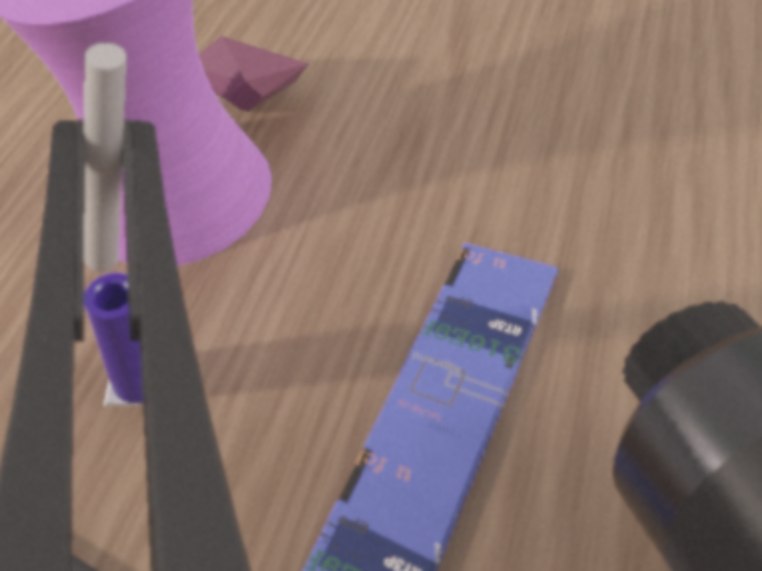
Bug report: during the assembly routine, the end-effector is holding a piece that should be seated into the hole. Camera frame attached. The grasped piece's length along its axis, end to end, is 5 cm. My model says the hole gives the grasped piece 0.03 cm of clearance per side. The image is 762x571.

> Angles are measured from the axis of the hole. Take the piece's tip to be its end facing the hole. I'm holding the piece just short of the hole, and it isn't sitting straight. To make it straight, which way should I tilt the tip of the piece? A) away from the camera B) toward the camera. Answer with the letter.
B
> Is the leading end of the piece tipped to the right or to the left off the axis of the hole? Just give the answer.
Left
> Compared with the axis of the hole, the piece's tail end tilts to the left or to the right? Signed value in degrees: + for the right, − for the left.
11
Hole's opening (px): (111, 294)
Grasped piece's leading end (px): (101, 258)
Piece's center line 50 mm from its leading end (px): (105, 57)
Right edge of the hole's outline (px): (128, 289)
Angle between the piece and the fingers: 90°
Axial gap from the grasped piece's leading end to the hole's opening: 10.6 mm
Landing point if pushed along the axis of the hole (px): (112, 294)
